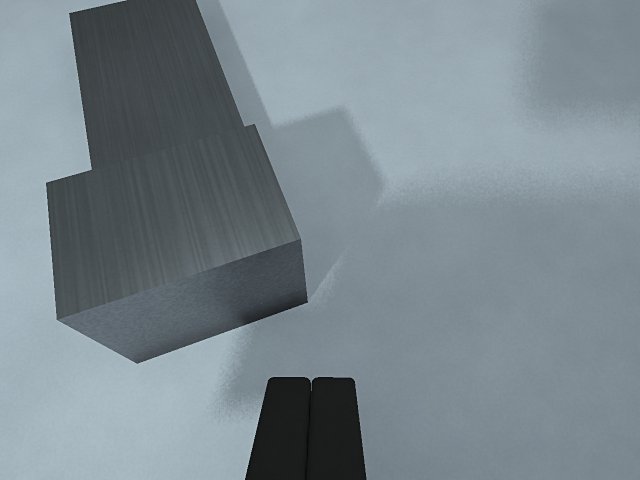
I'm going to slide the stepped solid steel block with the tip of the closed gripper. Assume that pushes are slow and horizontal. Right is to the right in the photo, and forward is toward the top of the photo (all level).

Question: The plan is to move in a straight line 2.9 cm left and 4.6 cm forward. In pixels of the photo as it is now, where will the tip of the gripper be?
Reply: (217, 235)

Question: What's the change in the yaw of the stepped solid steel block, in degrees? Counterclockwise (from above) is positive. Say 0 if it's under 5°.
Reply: 0

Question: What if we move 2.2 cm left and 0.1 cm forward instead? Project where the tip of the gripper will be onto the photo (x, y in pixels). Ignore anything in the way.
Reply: (223, 392)

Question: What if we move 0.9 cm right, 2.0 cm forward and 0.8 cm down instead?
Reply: (343, 325)
